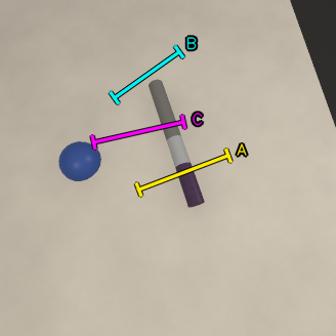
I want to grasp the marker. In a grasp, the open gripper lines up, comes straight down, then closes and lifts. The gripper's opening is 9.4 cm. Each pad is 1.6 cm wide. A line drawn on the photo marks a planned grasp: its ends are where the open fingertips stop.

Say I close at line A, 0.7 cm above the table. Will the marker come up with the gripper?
Yes.
